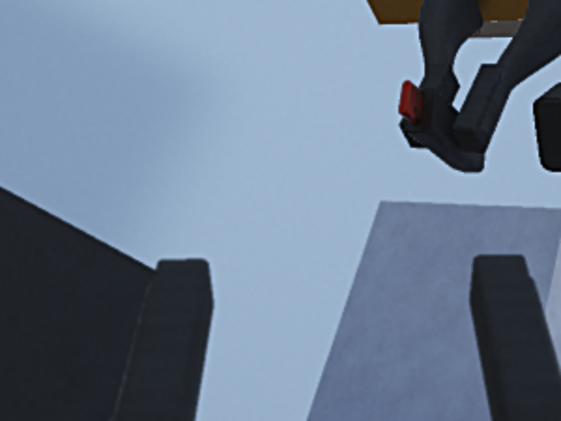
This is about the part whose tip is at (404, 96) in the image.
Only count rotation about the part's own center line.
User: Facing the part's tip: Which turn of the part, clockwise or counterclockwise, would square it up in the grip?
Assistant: clockwise
